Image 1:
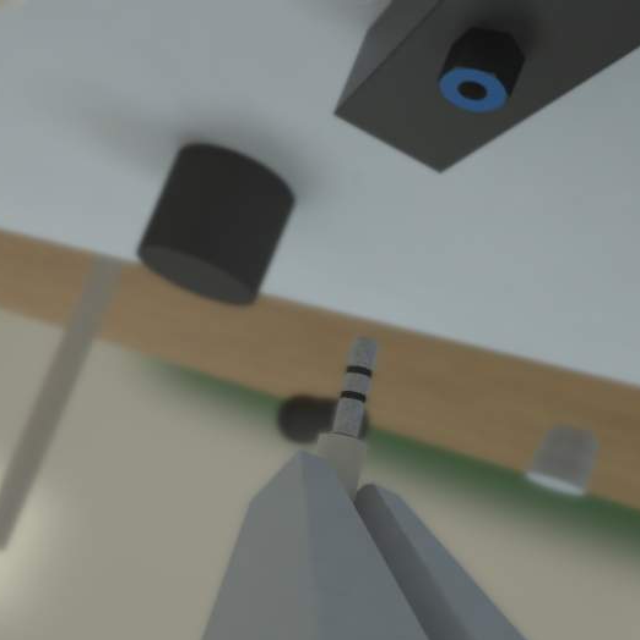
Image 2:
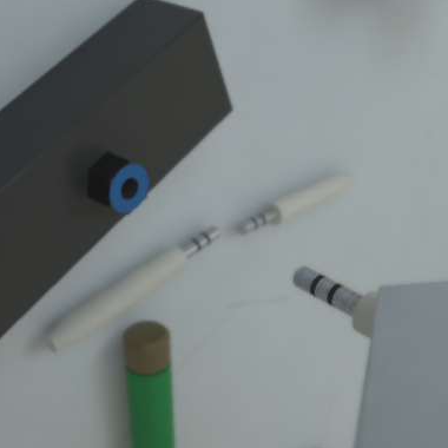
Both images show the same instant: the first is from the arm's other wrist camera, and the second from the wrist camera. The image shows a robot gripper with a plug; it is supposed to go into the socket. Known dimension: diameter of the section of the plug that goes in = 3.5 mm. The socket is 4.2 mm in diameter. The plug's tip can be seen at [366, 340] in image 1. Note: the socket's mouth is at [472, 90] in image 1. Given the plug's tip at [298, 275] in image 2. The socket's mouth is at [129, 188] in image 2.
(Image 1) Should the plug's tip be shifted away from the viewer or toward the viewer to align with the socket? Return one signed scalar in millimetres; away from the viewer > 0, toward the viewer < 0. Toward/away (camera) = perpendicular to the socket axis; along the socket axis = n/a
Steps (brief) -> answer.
Image 1: tip at [366, 340], socket at [472, 90]
Image 2: tip at [298, 275], socket at [129, 188]
Let g be the gap along the axis, d the offset away from image 1's camera, and s the offset to the right in image 1
s ≈ -0.6 mm
In image 1 it looks 31.6 mm out along the axis: 0.84 g + 0.54 d = 31.6
In image 2 it looks 1.2 mm across the axis (down is positive): -0.99 d - 0.16 s = 1.2
Solving: g = 38.3 mm, d = -1.1 mm
Answer: 1.1

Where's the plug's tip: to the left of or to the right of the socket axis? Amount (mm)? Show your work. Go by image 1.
Tip at [366, 340], socket at [472, 90]
Gap along the axis ≈ 38.2 mm
Pushed straight in, it lands at [469, 84]
Its miss has a component of 4.8 px to the left
Scale that way ≈ 7.4 px/mm
Offset = 4.8 / 7.4 = 0.6 mm
Answer: left, 0.6 mm

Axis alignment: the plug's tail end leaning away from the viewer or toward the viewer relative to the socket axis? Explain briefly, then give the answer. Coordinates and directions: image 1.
Tip at [366, 340]
10 mm back along its center line: [349, 411]
If it were straight, that would be at [338, 409]
The difference has a component of 0.9 px toward the viewer
At about 1.37 px/mm, that's 0.9 / 1.37 = 0.7 mm
Its tail end leans asin(0.7 / 10) = 4° that way, so its tip points away from the viewer
Answer: toward
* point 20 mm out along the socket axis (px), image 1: [419, 222]
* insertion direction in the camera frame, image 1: [0.38, -0.92, 0.04]
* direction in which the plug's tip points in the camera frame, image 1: [0.25, -0.96, 0.13]
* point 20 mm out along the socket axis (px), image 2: [212, 227]
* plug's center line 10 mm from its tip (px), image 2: [346, 300]
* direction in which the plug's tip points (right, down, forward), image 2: [-0.70, -0.39, 0.60]
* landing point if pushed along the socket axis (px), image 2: [128, 195]

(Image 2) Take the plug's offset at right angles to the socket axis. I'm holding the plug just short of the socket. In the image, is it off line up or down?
down

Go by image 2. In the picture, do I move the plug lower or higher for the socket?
Move it higher in the picture.
